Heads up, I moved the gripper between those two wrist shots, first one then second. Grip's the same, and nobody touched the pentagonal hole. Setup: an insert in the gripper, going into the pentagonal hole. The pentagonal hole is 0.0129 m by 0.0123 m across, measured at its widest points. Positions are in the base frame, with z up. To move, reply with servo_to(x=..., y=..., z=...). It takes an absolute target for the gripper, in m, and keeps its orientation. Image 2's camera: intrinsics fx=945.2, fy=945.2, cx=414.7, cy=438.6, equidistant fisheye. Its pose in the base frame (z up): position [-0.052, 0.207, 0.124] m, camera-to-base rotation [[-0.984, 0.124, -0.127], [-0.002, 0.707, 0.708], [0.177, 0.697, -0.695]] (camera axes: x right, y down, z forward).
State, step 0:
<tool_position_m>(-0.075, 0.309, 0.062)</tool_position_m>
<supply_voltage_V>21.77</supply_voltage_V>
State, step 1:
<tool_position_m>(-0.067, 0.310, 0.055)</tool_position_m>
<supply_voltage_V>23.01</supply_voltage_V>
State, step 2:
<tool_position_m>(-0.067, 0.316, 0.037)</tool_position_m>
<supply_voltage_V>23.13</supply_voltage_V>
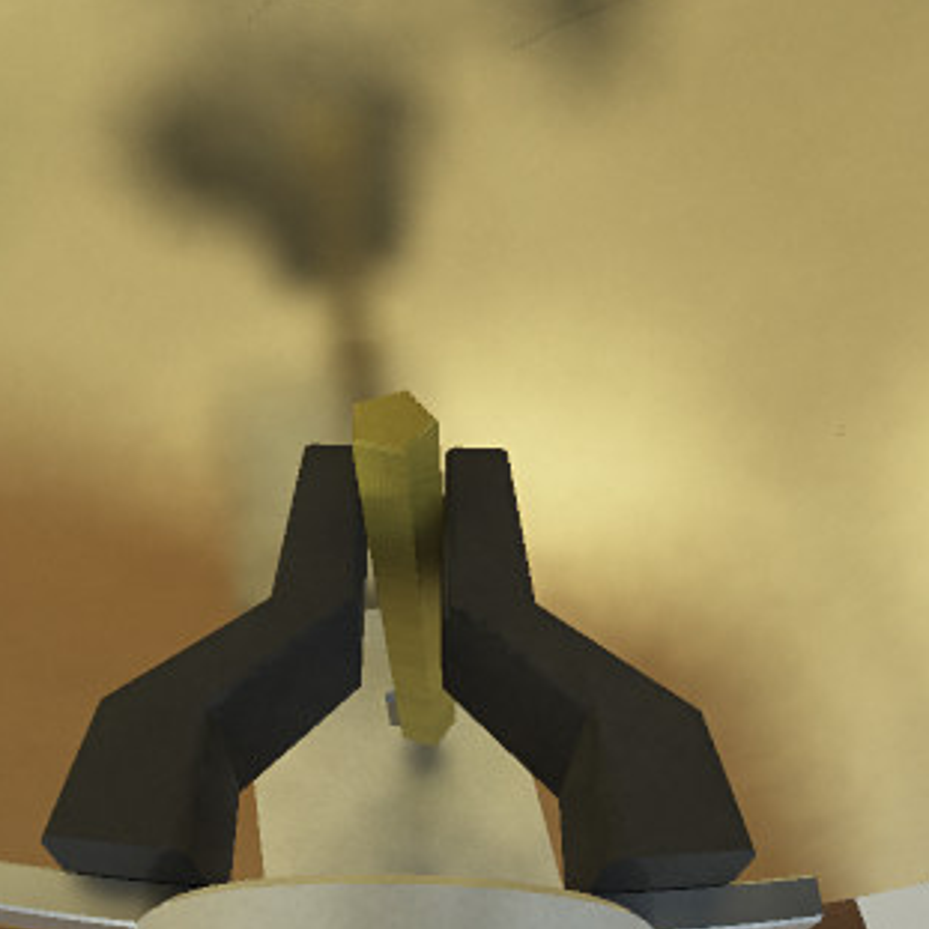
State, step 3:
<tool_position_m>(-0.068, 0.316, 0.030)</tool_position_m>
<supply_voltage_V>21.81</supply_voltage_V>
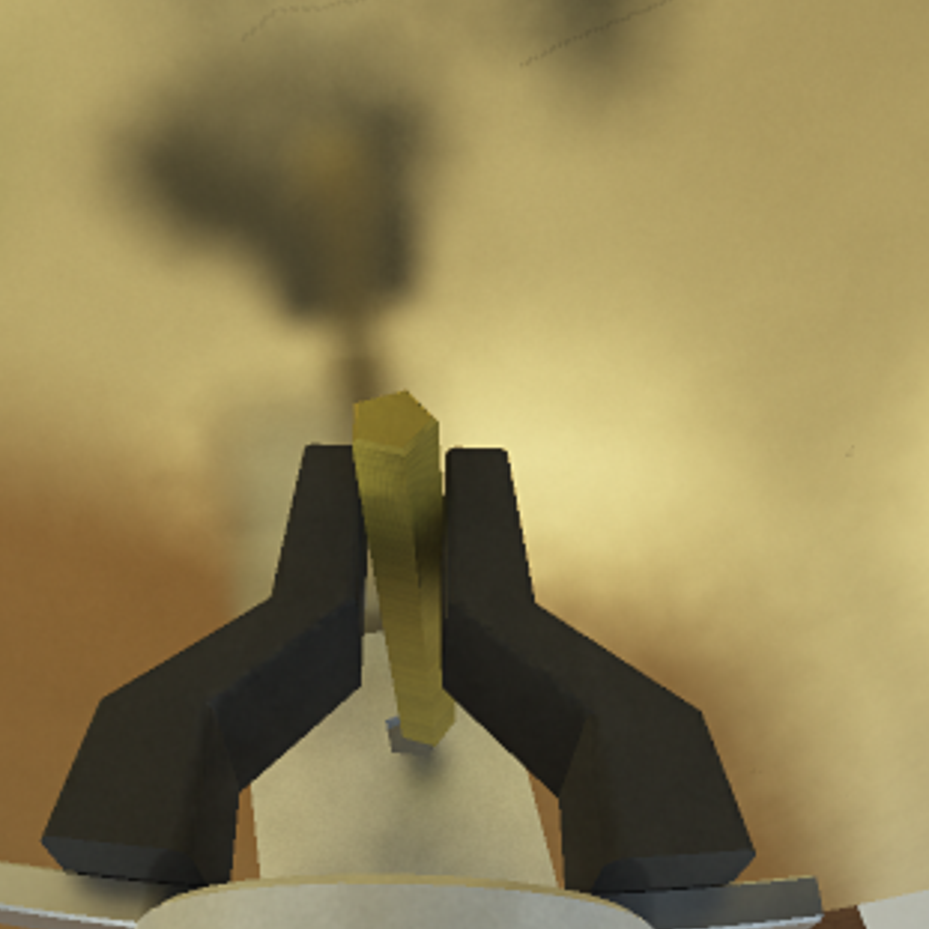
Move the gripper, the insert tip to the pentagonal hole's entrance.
servo_to(x=-0.066, y=0.324, z=0.028)
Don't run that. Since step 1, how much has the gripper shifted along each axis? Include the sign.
(-0.001, 0.006, -0.025)
